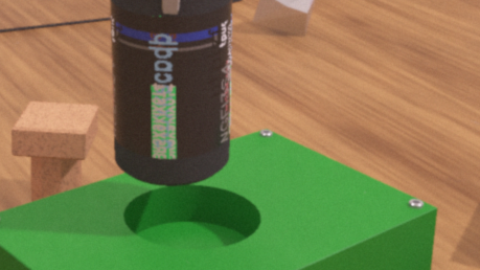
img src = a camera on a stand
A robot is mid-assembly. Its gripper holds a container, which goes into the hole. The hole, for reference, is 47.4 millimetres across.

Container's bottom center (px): [172, 159]
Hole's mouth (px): [192, 215]
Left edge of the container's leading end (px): [120, 159]
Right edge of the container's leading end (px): [223, 159]
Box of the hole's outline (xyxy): [123, 184, 260, 249]
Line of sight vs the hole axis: 63°
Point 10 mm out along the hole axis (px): [193, 188]
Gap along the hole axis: 21 mm
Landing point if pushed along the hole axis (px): [170, 214]
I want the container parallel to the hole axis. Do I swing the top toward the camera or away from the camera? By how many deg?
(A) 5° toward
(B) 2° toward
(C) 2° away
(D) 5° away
D
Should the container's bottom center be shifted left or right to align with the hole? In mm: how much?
Right, 8 mm
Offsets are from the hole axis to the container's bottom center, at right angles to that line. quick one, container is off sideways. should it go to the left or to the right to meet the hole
to the right
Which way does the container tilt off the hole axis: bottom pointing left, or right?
Right
